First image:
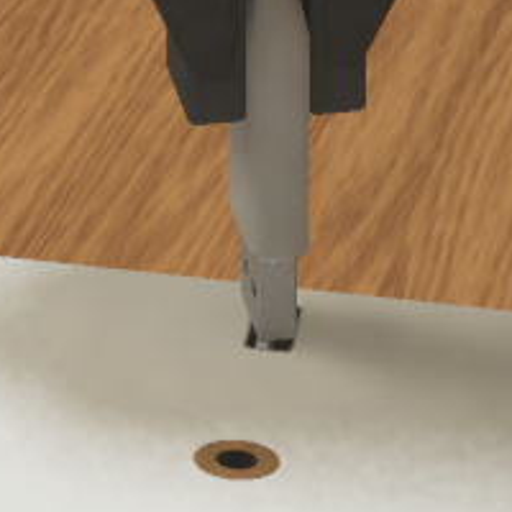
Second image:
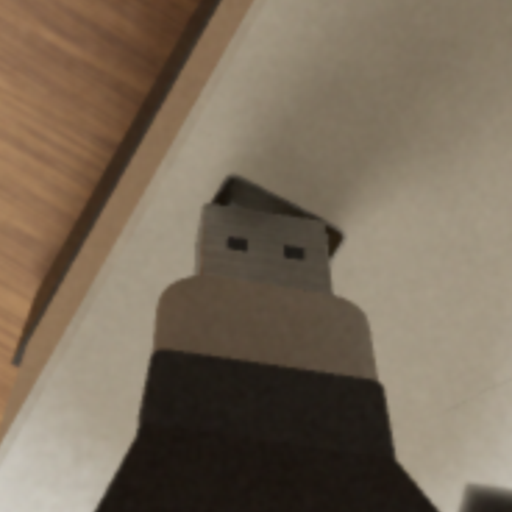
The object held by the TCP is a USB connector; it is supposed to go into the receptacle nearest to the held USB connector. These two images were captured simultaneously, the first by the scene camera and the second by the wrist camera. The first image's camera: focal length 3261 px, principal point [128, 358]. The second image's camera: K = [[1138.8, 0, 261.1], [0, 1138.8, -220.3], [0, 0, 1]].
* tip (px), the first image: [268, 317]
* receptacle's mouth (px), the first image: [273, 327]
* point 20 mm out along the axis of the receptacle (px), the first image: [284, 171]
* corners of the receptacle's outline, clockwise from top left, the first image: [258, 302], [301, 307], [289, 352], [245, 347]
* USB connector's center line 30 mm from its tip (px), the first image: [267, 87]
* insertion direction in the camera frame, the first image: [-0.05, 0.90, 0.44]
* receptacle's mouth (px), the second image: [275, 226]
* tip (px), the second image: [260, 230]
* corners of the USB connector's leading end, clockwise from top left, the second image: [203, 201], [325, 220], [316, 260], [195, 241]
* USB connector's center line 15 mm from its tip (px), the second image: [263, 342]
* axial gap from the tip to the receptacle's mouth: 0.6 mm
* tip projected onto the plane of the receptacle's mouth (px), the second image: [260, 227]
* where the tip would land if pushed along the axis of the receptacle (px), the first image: [268, 321]

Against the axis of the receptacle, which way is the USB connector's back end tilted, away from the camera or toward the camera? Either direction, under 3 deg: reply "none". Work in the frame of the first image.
toward

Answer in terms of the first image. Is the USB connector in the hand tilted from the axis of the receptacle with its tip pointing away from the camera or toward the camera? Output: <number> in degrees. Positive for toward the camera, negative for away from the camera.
-4

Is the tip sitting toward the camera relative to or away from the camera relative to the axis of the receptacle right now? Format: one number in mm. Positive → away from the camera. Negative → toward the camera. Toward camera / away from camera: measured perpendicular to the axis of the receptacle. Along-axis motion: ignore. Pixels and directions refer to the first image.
1.3

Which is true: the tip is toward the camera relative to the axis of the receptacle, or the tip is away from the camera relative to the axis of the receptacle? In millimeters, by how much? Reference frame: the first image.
away, 1.3 mm

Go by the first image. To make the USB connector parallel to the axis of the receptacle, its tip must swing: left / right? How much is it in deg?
left, 4 deg

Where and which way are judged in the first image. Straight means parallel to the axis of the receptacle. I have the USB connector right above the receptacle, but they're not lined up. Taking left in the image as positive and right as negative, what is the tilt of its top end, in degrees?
4°

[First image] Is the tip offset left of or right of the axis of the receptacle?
left

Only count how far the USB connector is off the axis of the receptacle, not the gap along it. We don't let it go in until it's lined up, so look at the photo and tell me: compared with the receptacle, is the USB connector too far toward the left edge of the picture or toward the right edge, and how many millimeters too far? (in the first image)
Toward the left edge, 0.7 mm

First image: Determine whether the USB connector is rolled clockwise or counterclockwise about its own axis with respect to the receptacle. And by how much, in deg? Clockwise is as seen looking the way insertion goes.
counterclockwise, 18 deg
